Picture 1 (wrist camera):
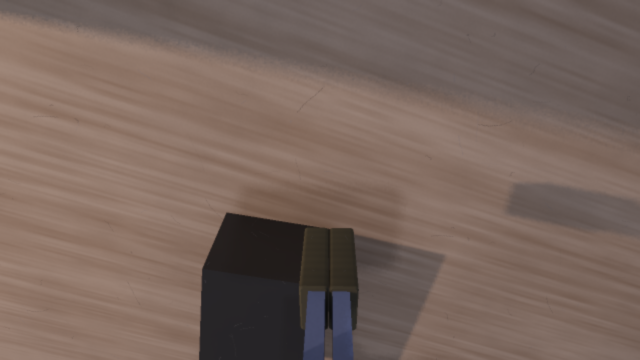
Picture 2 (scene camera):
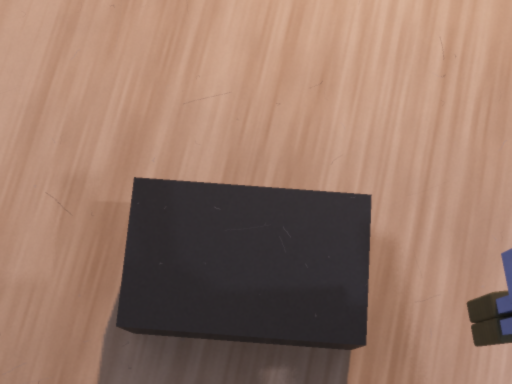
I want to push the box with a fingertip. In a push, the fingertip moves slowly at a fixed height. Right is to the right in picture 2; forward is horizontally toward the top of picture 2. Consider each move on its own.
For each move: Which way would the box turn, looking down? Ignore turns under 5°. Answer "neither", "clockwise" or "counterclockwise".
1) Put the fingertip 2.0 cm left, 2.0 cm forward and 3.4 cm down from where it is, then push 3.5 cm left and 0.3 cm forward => neither
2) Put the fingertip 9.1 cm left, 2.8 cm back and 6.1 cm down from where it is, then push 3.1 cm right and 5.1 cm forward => counterclockwise
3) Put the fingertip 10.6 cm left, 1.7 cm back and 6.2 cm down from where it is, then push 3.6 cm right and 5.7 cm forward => counterclockwise
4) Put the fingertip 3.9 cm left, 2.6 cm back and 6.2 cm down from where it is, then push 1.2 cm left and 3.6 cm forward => counterclockwise
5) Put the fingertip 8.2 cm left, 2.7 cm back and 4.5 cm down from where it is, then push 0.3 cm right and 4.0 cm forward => counterclockwise
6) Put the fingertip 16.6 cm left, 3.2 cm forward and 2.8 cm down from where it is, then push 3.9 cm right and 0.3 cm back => neither
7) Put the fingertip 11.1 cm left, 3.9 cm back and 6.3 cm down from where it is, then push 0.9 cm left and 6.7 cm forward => clockwise
